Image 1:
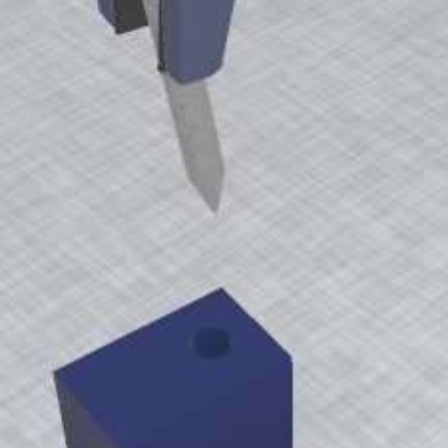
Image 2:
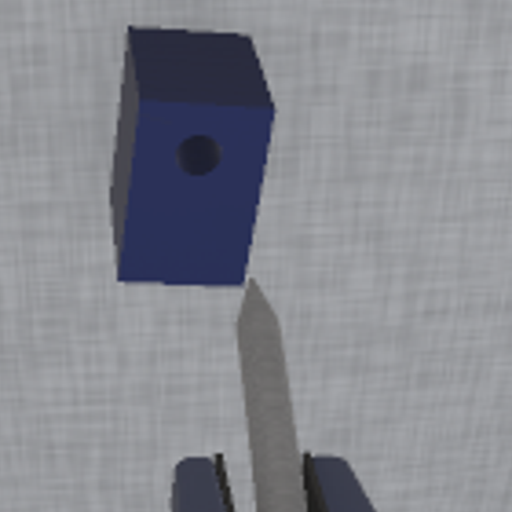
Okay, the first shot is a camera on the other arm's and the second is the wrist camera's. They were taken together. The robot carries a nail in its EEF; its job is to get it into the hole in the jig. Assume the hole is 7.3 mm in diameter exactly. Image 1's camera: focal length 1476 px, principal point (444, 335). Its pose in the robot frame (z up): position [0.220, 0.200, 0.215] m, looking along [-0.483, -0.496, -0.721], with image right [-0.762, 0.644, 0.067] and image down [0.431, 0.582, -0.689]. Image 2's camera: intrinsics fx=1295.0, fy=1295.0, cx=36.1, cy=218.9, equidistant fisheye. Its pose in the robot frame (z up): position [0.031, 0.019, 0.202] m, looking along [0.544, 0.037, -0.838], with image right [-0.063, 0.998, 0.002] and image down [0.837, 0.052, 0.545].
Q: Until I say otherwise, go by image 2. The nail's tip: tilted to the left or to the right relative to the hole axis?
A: Right
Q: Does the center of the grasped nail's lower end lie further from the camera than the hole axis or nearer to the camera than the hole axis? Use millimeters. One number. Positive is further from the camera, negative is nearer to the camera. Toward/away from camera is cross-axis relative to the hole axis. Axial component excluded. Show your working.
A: Image 2: tip at (251, 280), hole at (198, 155)
Image 1: tip at (215, 211), hole at (211, 342)
Let g be the gap along the axis, d the offset away from image 2's camera, and s the offset to the right in image 2
s ≈ 3.5 mm
In image 2 it looks 17.8 mm out along the axis: 0.51 g + 0.86 d - 0.01 s = 17.8
In image 1 it looks 20.0 mm out along the axis: 0.69 g - 0.56 d - 0.47 s = 20.0
Solving: g = 32.5 mm, d = 1.4 mm
=> 1.4
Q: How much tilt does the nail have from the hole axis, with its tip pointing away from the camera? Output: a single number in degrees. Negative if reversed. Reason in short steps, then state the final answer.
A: If it were straight, the nail would be seen about 37° from end-on
It's seen about 44° from end-on
Its rear end leans 44 - 37 = 7° further from the camera, so its tip points nearer to the camera
=> -7
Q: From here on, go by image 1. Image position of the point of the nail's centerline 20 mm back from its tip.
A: (192, 112)
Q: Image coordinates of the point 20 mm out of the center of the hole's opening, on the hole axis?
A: (206, 257)
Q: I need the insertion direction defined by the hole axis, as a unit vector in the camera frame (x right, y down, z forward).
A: [-0.07, 0.69, 0.72]
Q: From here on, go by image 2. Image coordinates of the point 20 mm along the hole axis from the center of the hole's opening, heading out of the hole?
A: (213, 227)
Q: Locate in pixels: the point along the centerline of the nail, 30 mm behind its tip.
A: (274, 455)
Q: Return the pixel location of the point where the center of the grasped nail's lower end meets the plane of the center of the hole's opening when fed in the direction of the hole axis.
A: (222, 157)
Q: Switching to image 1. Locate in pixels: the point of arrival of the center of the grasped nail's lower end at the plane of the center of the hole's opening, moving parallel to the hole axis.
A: (223, 355)
